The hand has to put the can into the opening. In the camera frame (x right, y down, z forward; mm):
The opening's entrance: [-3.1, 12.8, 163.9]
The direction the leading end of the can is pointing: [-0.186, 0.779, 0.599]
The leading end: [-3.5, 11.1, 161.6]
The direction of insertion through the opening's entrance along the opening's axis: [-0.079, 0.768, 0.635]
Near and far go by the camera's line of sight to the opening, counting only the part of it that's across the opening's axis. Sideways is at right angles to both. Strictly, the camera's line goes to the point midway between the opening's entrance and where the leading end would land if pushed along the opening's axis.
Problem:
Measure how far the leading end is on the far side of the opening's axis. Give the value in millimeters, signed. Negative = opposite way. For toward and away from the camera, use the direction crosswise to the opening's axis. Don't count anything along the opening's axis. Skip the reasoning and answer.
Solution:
-0.8
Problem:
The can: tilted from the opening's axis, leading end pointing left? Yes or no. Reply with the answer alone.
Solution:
Yes
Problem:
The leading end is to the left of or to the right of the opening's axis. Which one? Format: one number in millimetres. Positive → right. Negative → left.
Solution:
-0.7
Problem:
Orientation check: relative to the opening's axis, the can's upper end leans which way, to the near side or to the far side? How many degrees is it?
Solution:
Far side, 2°
